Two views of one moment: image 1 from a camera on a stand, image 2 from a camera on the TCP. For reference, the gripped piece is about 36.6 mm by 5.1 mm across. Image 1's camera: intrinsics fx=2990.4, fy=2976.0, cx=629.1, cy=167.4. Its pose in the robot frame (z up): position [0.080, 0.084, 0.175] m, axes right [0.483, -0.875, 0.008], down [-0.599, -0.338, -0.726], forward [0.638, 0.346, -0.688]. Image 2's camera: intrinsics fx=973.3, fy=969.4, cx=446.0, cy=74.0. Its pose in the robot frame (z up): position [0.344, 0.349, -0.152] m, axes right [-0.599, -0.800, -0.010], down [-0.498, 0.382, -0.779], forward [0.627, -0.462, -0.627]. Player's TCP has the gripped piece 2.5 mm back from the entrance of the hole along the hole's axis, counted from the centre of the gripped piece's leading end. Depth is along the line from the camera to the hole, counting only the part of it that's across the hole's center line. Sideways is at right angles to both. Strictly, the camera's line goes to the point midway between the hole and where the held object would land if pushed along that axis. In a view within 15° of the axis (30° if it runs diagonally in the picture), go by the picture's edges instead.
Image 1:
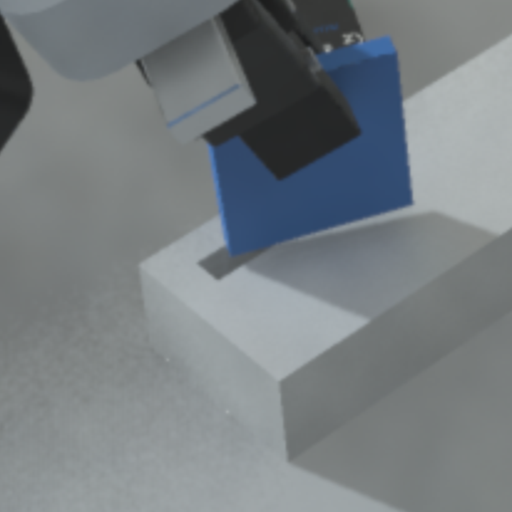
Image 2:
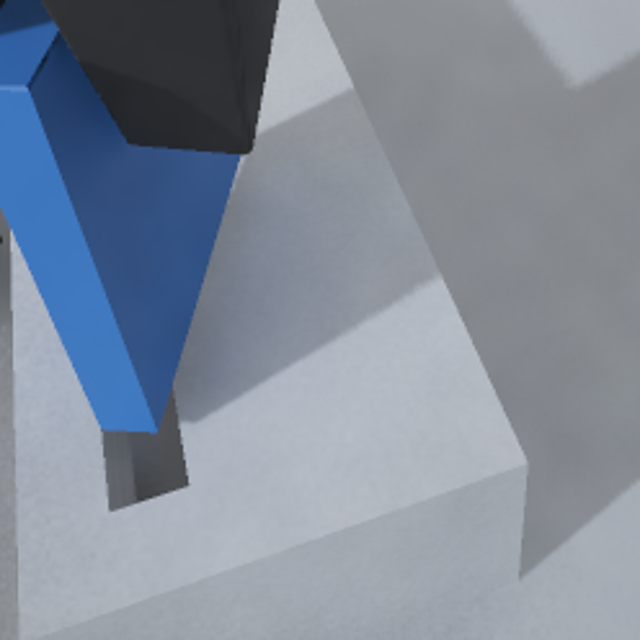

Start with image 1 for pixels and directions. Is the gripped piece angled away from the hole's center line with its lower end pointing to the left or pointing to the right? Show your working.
Lower end at [319, 222]
10 mm back along its center line: [314, 186]
If it were straight, that would be at [316, 185]
The difference has a component of 1.8 px to the left
At about 5.28 px/mm, that's 1.8 / 5.28 = 0.3 mm
Its top leans asin(0.3 / 10) = 2° that way, so its lower end points to the right
So: right

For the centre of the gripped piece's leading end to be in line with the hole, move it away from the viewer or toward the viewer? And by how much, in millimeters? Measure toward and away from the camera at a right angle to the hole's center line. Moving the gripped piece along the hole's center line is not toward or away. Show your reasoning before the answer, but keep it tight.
Image 1: lower end at [319, 222], hole at [284, 223]
Image 2: lower end at [183, 265], hole at [126, 325]
Let g be the gap along the axis, d the offset away from image 1's camera, and s the offset to the right in image 1
s ≈ 6.7 mm
In image 1 it looks -0.6 mm out along the axis: 0.72 g + 0.7 d - 0.01 s = -0.6
In image 2 it looks 7.0 mm across the axis (right is positive): -0.71 d + 0.7 s = 7.0
Solving: g = 2.4 mm, d = -3.3 mm
So: away, 3.3 mm

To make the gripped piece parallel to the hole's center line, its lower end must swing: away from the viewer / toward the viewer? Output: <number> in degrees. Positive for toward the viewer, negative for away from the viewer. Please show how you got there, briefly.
If it were straight, the gripped piece would be seen about 46° from end-on
It's seen about 44° from end-on
Its top leans 46 - 44 = 2° toward the viewer, so its lower end points away from the viewer
So: 2

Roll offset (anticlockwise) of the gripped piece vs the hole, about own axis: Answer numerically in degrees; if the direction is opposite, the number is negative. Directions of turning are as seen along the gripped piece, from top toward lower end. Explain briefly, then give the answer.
Across its lower end, its midline runs from [227, 248] to [409, 197]
Matched to the hole, that would run from [245, 272] to [390, 174]
So it's rolled about 23° clockwise
So: -23
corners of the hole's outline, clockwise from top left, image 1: [196, 263], [348, 168], [370, 184], [217, 281]
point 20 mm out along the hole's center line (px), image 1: [277, 148]
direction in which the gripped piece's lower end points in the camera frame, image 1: [0.02, 0.71, 0.71]
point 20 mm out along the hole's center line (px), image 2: [76, 183]
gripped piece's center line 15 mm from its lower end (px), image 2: [155, 164]
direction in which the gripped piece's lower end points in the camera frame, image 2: [0.00, 0.75, 0.66]
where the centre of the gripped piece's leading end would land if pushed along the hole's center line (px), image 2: [188, 281]
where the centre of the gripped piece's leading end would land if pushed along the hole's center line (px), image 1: [320, 231]

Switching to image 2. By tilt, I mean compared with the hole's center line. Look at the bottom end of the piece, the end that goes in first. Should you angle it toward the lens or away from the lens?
toward
